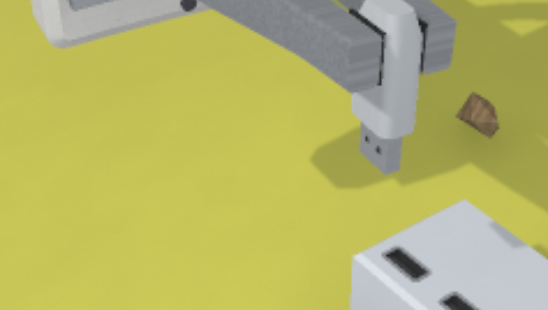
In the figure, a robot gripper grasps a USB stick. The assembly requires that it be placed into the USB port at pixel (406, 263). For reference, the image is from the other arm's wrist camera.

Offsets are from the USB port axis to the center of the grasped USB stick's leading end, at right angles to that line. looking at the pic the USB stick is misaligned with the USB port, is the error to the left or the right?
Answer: to the left
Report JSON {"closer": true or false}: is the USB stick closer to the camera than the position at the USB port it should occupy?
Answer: {"closer": false}
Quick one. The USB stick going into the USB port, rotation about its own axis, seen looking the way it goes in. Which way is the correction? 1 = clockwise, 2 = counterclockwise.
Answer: 2
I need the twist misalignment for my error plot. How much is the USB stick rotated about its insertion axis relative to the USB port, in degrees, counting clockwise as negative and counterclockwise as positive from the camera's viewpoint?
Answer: -8°
